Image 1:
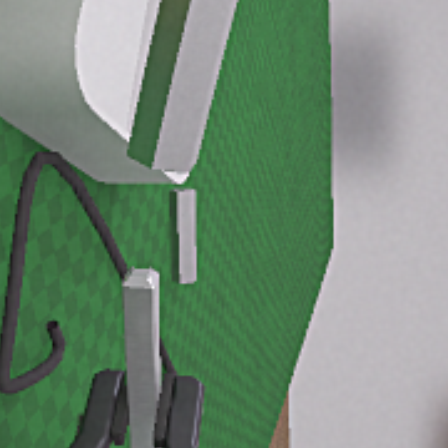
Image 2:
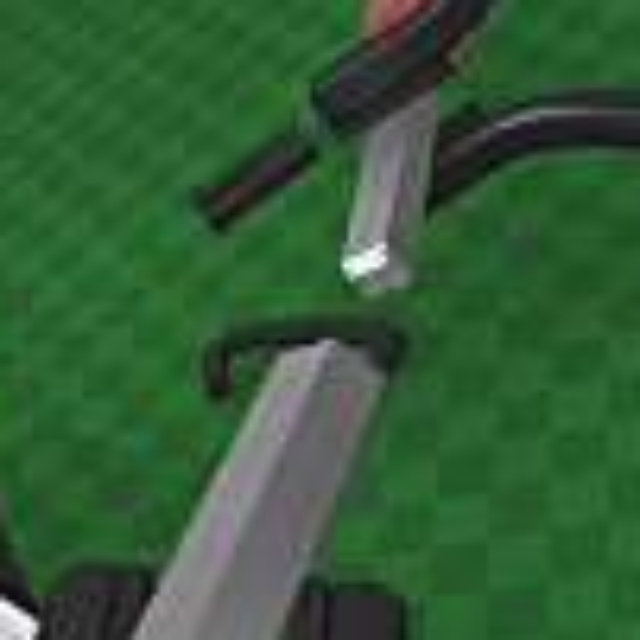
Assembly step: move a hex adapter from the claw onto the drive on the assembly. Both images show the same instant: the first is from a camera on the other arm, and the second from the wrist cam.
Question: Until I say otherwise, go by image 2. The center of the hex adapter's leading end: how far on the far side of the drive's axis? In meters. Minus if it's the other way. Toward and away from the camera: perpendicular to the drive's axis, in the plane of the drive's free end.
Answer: -0.003

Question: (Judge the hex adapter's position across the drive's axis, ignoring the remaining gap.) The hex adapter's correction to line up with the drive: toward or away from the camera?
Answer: Away

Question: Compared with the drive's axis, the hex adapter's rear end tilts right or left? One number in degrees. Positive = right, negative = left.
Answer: -8

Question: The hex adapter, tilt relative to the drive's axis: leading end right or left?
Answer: Right

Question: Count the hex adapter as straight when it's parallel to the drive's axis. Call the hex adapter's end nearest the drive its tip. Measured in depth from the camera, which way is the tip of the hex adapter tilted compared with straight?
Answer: Away from the camera

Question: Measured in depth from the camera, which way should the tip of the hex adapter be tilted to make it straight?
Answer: Toward the camera

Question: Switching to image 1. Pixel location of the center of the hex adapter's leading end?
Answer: (161, 160)

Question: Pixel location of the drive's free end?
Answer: (140, 272)

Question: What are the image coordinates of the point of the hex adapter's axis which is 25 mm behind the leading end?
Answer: (194, 22)

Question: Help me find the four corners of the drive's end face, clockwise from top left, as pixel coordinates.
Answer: (129, 265), (155, 267), (151, 280), (124, 278)

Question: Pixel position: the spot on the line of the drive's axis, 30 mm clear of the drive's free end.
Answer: (139, 119)

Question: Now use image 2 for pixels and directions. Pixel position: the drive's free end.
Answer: (375, 281)

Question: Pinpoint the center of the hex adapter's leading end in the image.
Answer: (330, 390)

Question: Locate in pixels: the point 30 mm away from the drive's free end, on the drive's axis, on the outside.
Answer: (343, 464)

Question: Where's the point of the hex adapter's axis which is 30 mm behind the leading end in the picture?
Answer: (249, 568)

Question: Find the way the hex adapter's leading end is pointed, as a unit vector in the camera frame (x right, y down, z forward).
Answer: [0.19, -0.43, 0.88]

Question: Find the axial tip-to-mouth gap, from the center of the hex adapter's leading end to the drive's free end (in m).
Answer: 0.023 m

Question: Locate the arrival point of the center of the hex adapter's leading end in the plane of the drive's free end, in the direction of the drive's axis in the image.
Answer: (356, 256)

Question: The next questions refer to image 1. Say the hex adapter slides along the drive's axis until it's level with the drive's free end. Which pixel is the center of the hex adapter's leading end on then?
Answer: (161, 274)
